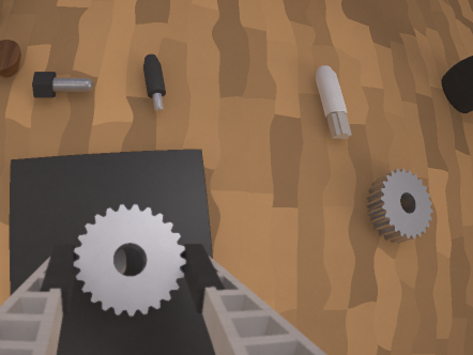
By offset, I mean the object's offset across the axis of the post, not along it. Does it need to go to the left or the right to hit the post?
left

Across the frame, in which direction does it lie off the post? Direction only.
right

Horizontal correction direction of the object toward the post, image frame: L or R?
L

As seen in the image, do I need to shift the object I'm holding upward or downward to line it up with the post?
upward

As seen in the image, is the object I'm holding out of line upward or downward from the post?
downward
